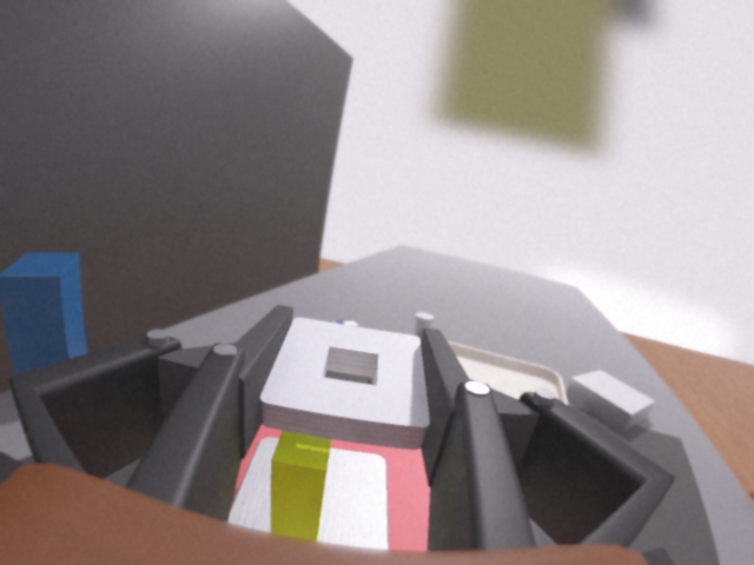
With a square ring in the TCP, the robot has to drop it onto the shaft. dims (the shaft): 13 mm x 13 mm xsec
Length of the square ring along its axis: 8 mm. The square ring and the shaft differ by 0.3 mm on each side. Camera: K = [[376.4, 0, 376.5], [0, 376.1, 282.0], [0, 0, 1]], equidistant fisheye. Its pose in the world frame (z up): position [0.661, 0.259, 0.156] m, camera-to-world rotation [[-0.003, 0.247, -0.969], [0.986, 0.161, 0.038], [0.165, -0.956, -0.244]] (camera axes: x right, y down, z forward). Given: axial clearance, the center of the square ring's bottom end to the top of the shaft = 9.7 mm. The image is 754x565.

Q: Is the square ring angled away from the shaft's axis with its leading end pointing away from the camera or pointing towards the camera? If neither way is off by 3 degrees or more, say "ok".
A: away
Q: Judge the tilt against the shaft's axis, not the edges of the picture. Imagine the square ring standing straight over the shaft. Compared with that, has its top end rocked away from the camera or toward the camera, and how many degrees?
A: Toward the camera, 10 degrees.
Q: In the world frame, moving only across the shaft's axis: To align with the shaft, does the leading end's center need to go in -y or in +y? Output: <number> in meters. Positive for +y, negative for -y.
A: -0.0087
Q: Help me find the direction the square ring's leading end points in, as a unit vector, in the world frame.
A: [-0.17, 0.00, -0.98]
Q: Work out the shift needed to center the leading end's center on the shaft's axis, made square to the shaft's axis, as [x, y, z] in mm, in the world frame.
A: [15.9, -8.7, 0.0]
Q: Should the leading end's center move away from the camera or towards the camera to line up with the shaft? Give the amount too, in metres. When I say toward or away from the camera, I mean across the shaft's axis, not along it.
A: towards, 0.0155 m
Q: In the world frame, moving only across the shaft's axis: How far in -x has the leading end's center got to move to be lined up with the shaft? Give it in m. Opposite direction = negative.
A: -0.0159
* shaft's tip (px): (302, 448)
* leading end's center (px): (347, 389)
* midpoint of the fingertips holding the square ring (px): (353, 350)
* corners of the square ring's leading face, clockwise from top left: (293, 339), (413, 358), (421, 451), (259, 426)
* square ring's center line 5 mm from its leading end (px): (350, 375)
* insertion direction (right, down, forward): [-0.17, 0.96, 0.24]
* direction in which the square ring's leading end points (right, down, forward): [-0.16, 0.90, 0.41]
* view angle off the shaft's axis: 49 degrees
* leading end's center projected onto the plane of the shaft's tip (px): (343, 418)
